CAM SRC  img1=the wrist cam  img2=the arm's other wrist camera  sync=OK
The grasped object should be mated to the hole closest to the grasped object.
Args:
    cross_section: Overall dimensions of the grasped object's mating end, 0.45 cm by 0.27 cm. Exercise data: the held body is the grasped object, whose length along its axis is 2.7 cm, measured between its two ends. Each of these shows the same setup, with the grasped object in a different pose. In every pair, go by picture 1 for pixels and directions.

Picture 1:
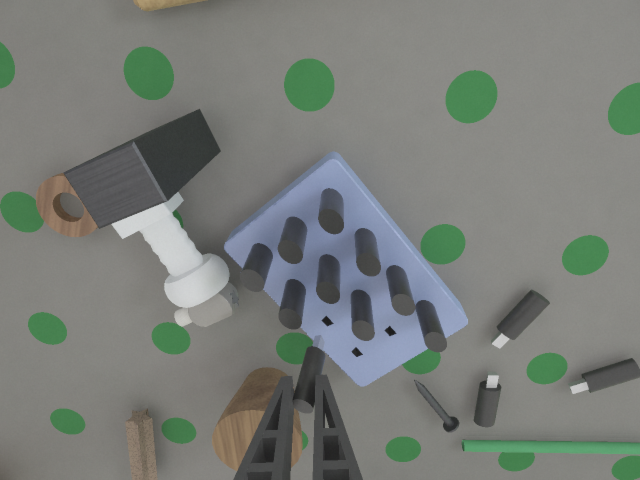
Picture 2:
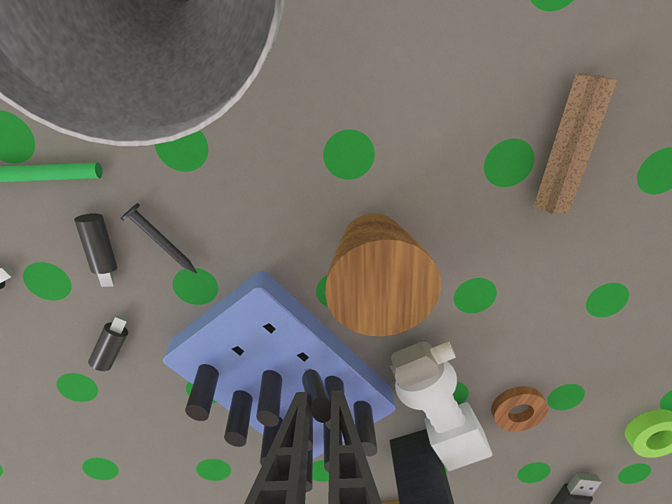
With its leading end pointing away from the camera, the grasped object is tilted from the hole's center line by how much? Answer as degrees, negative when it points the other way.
-19.4
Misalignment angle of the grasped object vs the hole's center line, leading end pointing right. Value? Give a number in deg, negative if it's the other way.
8.8
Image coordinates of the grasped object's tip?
(319, 338)
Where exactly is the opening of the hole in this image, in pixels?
(327, 321)
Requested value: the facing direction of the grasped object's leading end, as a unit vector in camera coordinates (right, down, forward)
[0.21, -0.67, 0.71]

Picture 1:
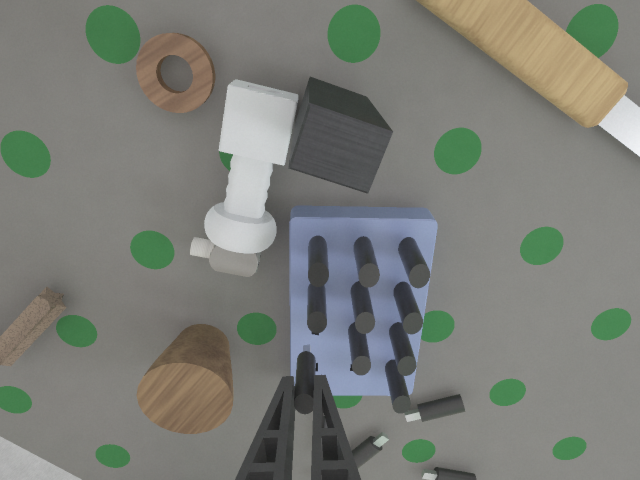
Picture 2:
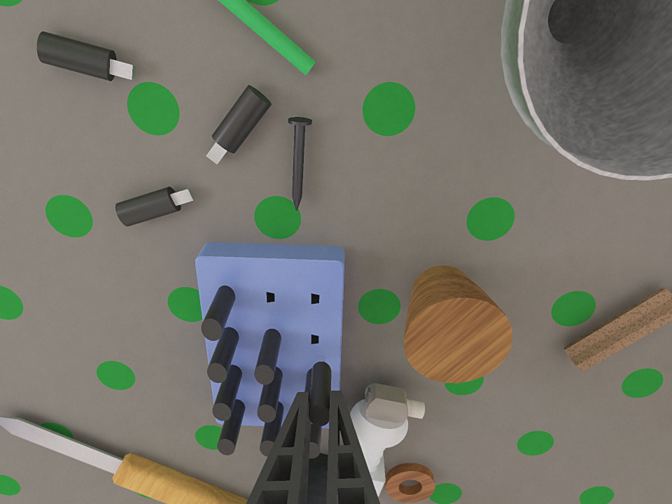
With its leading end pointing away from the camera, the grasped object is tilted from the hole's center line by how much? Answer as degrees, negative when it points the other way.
-1.1
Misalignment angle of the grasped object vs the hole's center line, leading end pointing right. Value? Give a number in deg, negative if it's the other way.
1.2
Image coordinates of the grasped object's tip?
(306, 348)
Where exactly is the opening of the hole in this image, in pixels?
(315, 330)
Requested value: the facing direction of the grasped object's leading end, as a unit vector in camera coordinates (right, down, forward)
[0.00, -0.45, 0.89]

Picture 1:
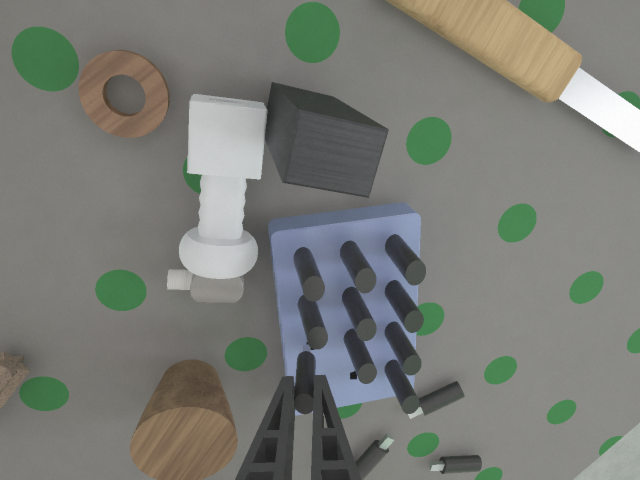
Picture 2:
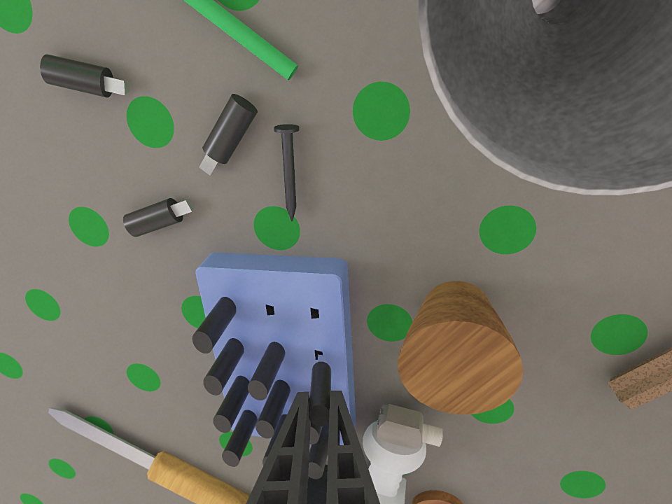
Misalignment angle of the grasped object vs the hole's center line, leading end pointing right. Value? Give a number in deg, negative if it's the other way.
11.5
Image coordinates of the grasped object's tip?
(306, 348)
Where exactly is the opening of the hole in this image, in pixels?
(310, 345)
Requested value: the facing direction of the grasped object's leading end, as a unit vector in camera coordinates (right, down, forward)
[0.00, -0.45, 0.89]

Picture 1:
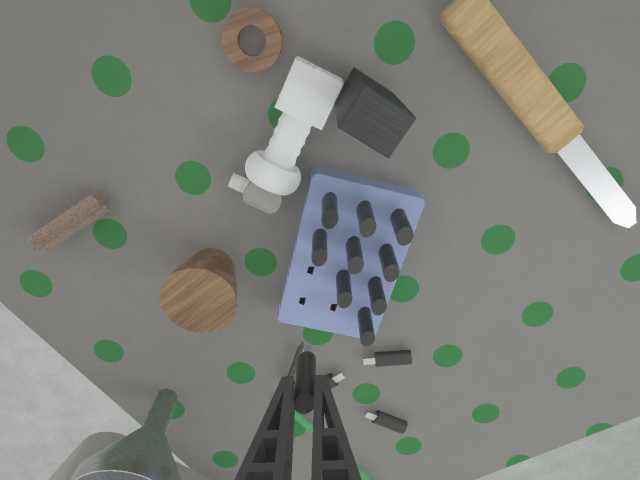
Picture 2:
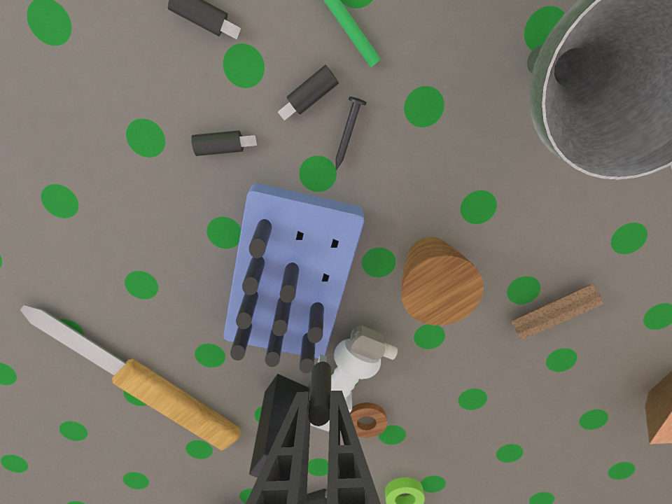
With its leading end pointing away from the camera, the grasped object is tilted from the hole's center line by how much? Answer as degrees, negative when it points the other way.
-0.4
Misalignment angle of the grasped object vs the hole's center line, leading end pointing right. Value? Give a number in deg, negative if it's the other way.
-0.1
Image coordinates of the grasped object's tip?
(306, 348)
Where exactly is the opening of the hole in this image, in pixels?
(310, 270)
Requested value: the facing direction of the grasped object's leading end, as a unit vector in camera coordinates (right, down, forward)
[0.00, -0.45, 0.89]
